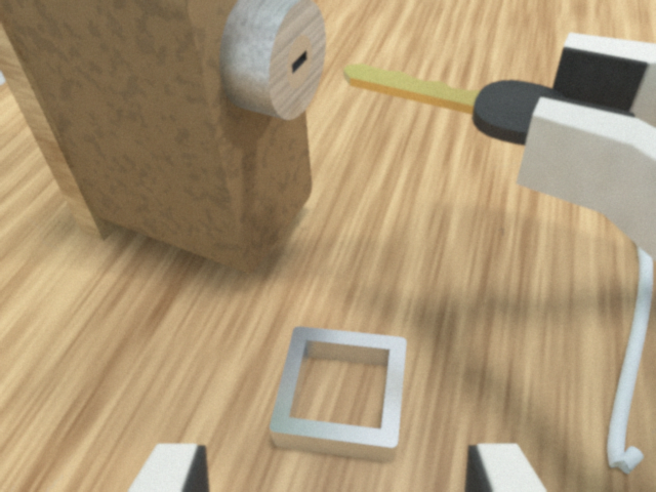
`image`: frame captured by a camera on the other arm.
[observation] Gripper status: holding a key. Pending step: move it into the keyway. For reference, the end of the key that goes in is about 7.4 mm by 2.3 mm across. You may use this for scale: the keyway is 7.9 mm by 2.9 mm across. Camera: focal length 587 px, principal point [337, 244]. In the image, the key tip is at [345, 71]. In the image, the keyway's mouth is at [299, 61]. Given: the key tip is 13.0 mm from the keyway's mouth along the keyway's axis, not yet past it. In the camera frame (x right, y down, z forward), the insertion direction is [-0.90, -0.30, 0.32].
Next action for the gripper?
It's lined up and straight, so push it straight in.
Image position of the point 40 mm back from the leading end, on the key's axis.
[506, 108]
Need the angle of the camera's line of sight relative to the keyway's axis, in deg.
63°
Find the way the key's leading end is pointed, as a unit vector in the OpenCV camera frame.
[-0.90, -0.30, 0.32]
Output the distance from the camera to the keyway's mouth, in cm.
15.6 cm
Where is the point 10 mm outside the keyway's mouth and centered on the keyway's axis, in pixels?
[334, 69]
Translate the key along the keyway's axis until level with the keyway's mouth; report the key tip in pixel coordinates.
[299, 61]
